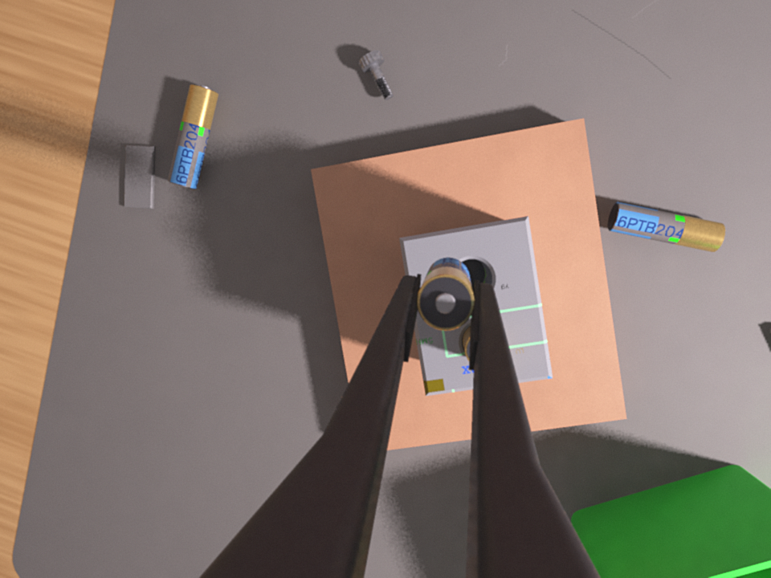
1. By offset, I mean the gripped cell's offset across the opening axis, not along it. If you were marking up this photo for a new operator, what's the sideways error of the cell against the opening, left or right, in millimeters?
Left, 9.3 mm
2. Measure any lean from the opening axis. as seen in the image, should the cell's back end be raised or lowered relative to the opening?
it should be raised.
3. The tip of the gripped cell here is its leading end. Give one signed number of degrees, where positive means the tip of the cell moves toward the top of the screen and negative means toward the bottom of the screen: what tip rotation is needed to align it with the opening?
-3
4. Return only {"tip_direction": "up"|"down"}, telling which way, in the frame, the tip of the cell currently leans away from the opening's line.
{"tip_direction": "up"}
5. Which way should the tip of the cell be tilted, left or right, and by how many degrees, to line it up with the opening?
Left, 2 degrees
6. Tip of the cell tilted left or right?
Right
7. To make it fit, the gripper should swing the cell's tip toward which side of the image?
Left
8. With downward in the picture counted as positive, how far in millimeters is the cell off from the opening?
-1.8 mm
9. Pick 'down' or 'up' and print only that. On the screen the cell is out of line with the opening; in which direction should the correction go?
down
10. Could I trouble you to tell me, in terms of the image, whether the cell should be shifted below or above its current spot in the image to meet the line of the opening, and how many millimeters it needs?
Below, 1.8 mm
